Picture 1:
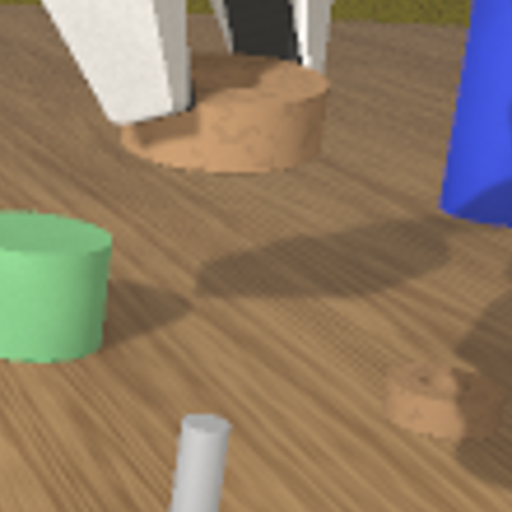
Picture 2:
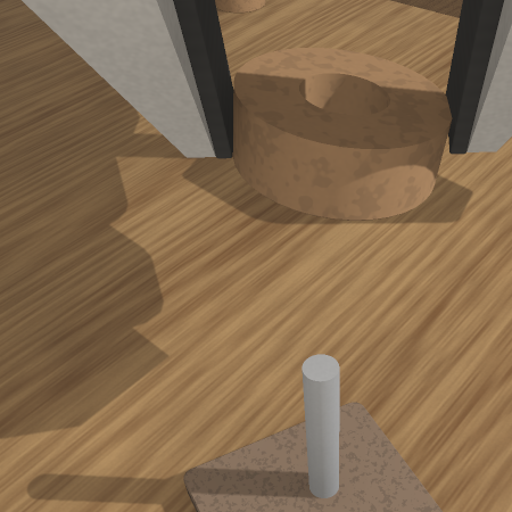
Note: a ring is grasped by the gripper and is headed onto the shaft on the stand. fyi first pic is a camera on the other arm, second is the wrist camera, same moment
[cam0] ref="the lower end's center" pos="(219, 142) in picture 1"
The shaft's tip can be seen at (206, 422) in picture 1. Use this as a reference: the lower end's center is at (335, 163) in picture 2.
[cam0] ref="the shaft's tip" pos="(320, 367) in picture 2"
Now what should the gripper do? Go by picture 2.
Swing the ring's top 8° left, pivoting on its lower end. Move the ring 3.0 mm left and 2.6 mm to the far side. Then slide it straight on.
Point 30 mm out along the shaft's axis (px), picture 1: (232, 237)
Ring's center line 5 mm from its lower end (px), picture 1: (221, 109)
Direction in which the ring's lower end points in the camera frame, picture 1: [0.01, 0.92, 0.40]
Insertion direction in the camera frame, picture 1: [-0.06, 0.95, 0.29]
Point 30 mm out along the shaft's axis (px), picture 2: (316, 238)
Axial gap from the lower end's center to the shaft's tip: 44.2 mm
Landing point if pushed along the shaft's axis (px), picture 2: (336, 377)
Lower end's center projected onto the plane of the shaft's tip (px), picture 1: (181, 422)
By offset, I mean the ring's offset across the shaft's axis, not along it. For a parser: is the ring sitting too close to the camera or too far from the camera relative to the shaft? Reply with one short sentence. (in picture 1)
It is too close to the camera.
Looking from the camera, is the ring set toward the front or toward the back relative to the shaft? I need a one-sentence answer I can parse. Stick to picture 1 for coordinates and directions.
It is set toward the front.
